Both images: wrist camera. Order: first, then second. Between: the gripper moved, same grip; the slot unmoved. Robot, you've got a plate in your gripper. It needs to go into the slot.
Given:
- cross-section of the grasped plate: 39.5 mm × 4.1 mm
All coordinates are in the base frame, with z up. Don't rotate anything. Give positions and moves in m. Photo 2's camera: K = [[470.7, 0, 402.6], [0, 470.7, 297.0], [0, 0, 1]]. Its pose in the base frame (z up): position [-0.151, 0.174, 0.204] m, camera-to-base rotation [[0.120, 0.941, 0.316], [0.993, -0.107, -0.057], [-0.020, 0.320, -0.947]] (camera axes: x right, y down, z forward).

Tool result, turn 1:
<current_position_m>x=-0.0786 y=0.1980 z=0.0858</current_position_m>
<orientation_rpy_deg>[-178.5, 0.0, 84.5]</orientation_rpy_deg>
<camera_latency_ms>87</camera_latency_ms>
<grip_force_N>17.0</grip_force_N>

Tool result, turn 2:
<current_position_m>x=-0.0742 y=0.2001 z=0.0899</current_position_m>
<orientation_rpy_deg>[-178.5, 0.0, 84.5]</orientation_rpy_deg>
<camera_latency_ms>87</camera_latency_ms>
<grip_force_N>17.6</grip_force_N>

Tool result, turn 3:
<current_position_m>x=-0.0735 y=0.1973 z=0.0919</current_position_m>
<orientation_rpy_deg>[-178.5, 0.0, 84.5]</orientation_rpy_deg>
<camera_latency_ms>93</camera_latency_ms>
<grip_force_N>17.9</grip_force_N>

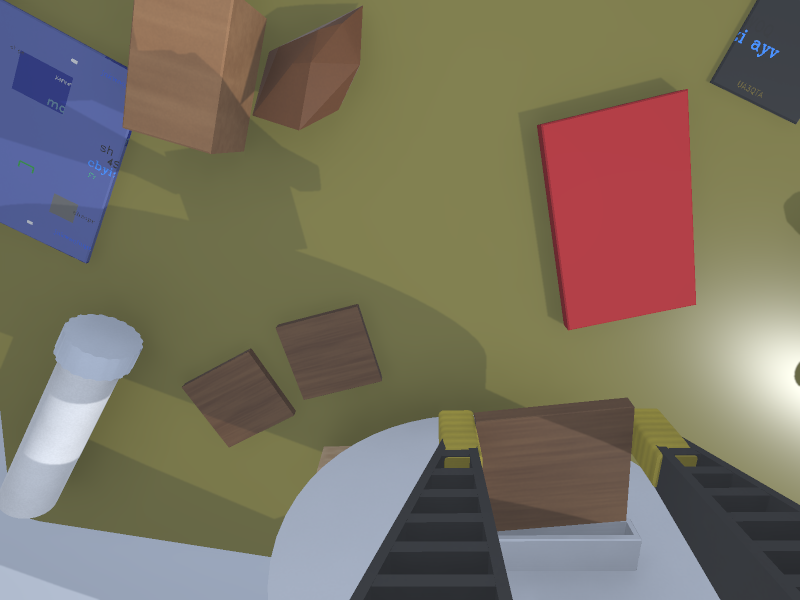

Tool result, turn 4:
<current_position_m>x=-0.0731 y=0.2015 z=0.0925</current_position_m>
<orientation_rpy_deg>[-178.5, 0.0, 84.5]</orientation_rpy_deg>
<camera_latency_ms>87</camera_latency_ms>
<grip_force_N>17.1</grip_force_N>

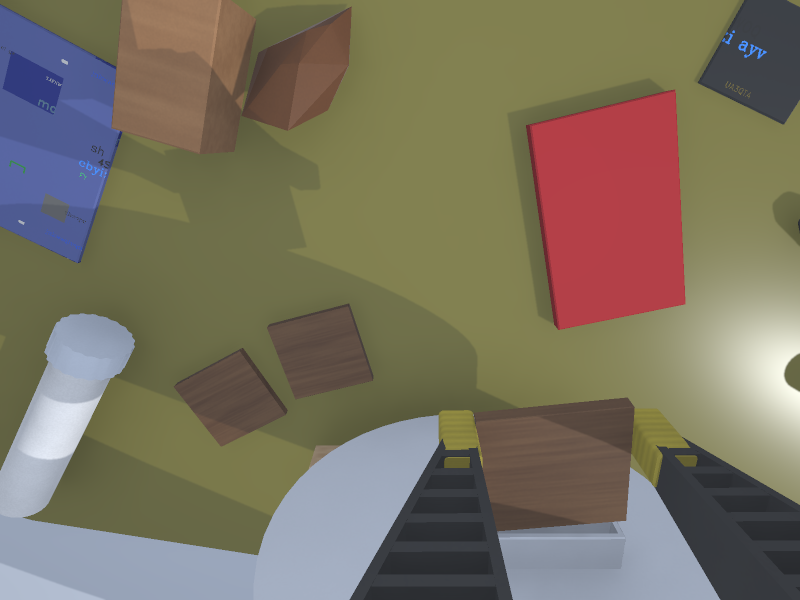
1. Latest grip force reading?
17.1 N

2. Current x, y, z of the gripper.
x=-0.0731 y=0.2015 z=0.0925

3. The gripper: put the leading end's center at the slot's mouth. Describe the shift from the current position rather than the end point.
x=0.0033 y=-0.0020 z=-0.0015
